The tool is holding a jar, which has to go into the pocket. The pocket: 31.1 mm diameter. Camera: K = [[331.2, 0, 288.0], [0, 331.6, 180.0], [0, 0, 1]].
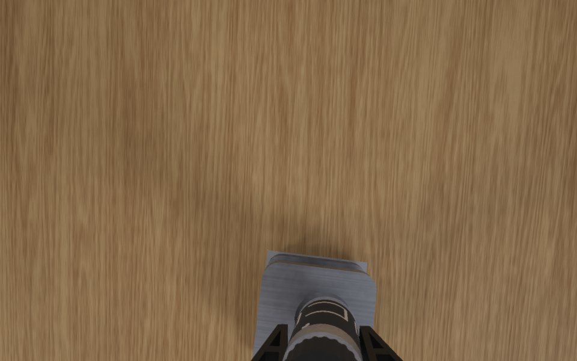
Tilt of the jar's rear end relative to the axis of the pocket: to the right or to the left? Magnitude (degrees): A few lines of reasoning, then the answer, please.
Leading end at [326, 325]
30 mm back along its center line: [324, 351]
If it were straight, that would be at [333, 352]
The difference has a component of 8.4 px to the left
At about 2.46 px/mm, that's 8.4 / 2.46 = 3.4 mm
Its rear end leans asin(3.4 / 30) = 7° that way, so its leading end points to the right
=> 7 degrees left
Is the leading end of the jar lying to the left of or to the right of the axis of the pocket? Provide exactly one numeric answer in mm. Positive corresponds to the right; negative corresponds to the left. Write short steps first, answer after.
Leading end at [326, 325], pocket at [323, 321]
Gap along the axis ≈ 11.3 mm
Pushed straight in, it lands at [324, 318]
Its miss has a component of 2.0 px to the right
Scale that way ≈ 1.89 px/mm
Offset = 2.0 / 1.89 = 1.1 mm
=> 1.1
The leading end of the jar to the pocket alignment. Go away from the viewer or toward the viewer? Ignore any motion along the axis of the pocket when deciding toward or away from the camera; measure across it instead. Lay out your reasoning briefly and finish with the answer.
Leading end at [326, 325], pocket at [323, 321]
Gap along the axis ≈ 11.3 mm
Pushed straight in, it lands at [324, 318]
Its miss has a component of 3.5 px toward the viewer
Scale that way ≈ 1.95 px/mm
Offset = 3.5 / 1.95 = 1.8 mm
=> away
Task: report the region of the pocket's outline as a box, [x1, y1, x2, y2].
[294, 291, 352, 352]
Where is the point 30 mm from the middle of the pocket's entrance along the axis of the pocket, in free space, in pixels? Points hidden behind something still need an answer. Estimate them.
[329, 345]
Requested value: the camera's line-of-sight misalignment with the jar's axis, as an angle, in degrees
19
